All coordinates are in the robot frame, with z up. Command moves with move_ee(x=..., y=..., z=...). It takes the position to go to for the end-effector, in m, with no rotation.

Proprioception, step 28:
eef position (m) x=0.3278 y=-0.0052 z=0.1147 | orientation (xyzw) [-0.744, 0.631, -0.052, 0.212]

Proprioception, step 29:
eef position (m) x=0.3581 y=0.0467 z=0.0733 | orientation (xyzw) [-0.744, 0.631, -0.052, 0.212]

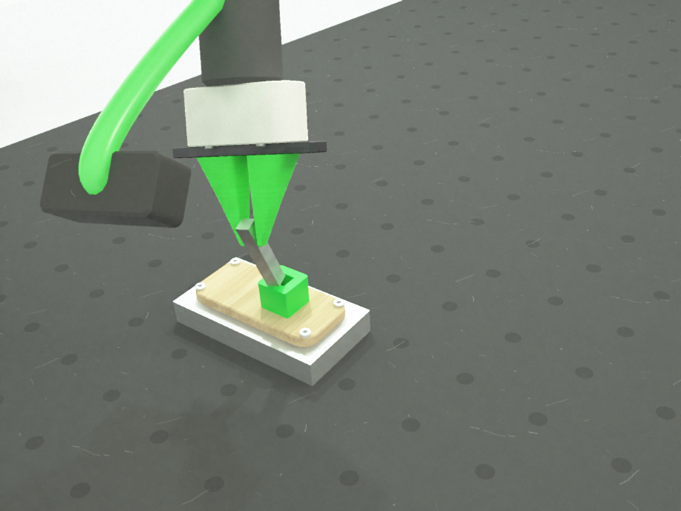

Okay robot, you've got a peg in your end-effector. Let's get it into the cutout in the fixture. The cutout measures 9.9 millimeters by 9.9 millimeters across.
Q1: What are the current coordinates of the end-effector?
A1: x=0.3581 y=0.0467 z=0.0733

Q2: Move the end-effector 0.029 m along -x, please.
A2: move_ee(x=0.3291, y=0.0467, z=0.0733)

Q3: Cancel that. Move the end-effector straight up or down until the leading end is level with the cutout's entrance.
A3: move_ee(x=0.3581, y=0.0467, z=0.0713)

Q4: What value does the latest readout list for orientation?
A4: [-0.744, 0.631, -0.052, 0.212]

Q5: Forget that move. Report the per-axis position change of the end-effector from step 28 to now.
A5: x=0.0303 y=0.0519 z=-0.0414
